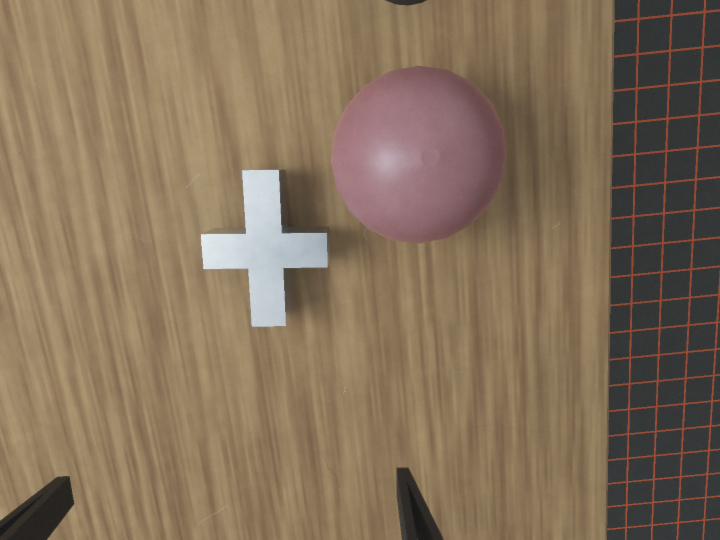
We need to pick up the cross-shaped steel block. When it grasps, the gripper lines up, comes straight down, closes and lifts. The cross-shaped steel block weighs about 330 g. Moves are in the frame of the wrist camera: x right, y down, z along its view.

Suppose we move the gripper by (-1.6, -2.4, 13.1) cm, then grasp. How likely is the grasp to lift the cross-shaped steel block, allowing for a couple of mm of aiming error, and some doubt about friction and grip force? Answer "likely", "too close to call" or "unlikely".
too close to call

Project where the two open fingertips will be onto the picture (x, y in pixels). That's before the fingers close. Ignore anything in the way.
(193, 325) and (344, 322)

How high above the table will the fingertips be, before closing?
0.9 cm

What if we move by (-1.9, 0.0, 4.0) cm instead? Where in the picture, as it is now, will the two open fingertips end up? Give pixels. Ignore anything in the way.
(88, 432) and (328, 426)

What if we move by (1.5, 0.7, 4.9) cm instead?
(202, 443) and (429, 437)

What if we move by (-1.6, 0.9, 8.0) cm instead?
(151, 421) and (341, 416)
